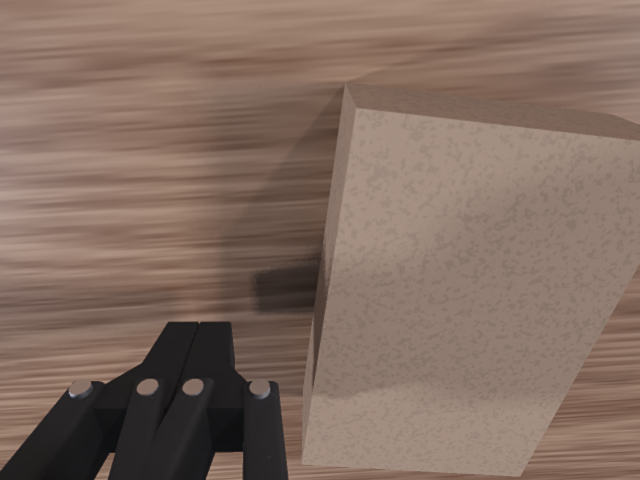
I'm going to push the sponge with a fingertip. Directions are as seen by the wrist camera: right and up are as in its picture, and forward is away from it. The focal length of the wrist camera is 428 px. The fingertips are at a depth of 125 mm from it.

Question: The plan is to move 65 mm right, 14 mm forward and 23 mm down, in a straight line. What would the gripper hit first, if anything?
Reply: The sponge

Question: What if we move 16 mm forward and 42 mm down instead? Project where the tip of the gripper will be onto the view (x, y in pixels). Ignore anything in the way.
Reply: [216, 458]
